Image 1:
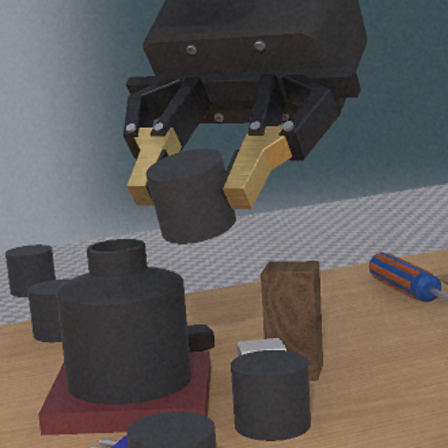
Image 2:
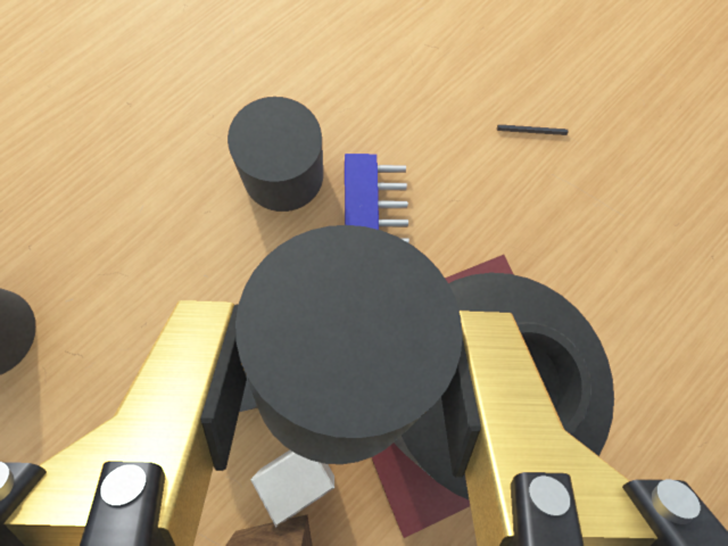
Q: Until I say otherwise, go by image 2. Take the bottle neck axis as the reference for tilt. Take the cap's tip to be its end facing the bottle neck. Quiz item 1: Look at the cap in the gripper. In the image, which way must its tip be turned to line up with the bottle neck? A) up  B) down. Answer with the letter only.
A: A
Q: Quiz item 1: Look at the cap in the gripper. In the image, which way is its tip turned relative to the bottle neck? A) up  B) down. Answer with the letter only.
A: B
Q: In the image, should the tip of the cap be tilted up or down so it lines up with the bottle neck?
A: up
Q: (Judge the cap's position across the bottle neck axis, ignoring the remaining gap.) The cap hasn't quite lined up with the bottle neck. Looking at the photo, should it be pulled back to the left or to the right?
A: It should be pulled back to the right.
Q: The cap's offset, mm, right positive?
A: -44.7 mm
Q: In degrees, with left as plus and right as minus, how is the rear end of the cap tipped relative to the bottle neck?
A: -3°
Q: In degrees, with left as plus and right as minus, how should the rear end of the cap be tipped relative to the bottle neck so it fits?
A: +3°
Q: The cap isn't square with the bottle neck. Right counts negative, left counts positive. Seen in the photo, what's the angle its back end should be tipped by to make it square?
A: 3°
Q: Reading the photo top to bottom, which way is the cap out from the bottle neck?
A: Toward the top
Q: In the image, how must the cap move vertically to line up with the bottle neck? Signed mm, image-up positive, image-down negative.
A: -1.1 mm
